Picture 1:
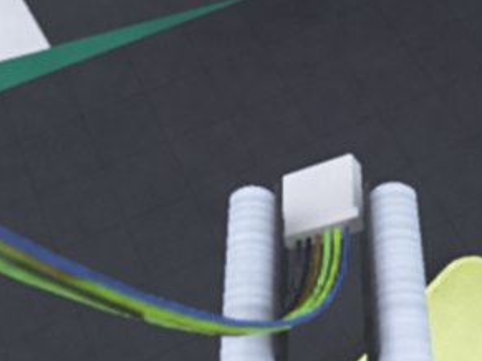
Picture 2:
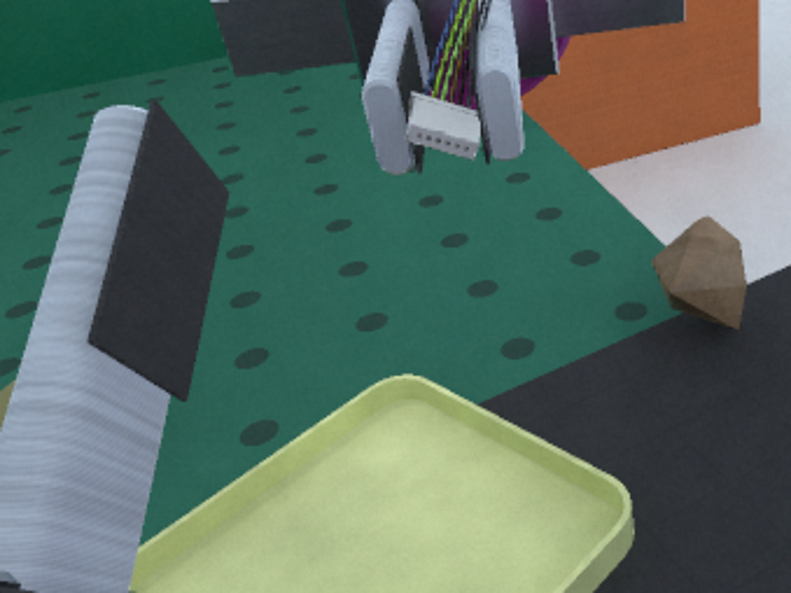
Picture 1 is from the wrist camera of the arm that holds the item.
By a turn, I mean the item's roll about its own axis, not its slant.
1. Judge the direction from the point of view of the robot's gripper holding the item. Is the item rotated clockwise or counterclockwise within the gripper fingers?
counterclockwise
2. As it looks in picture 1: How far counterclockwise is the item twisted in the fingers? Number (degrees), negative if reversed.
27
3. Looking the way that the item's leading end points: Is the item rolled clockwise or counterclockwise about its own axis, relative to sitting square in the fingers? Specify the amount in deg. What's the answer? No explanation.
counterclockwise, 27°
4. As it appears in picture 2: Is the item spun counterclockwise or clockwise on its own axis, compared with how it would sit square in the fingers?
clockwise
